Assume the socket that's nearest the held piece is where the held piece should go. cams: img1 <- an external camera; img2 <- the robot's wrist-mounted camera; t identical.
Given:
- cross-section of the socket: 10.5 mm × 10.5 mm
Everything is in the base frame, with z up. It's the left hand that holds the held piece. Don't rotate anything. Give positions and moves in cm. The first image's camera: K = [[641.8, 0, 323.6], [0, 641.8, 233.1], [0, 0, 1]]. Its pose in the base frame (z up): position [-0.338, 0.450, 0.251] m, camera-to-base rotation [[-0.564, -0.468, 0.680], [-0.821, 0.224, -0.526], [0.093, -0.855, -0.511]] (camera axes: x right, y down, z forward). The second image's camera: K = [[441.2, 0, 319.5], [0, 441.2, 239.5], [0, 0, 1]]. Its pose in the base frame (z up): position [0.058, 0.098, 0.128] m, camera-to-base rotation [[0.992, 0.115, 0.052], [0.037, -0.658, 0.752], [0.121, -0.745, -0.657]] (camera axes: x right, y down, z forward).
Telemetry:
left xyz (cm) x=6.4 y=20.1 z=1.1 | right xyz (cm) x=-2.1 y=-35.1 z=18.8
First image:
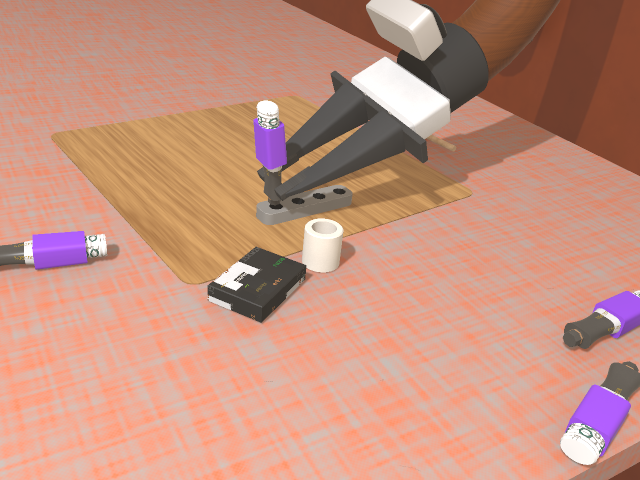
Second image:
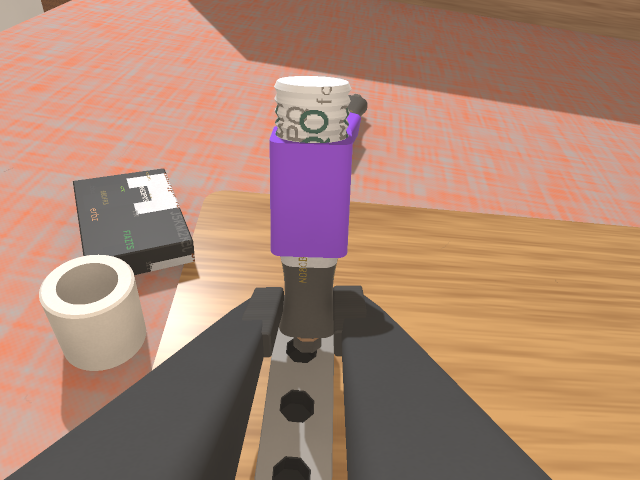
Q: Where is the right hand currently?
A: x=-2.1 y=-35.1 z=18.8
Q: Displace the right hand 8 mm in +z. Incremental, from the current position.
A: x=0.0 y=0.0 z=0.8
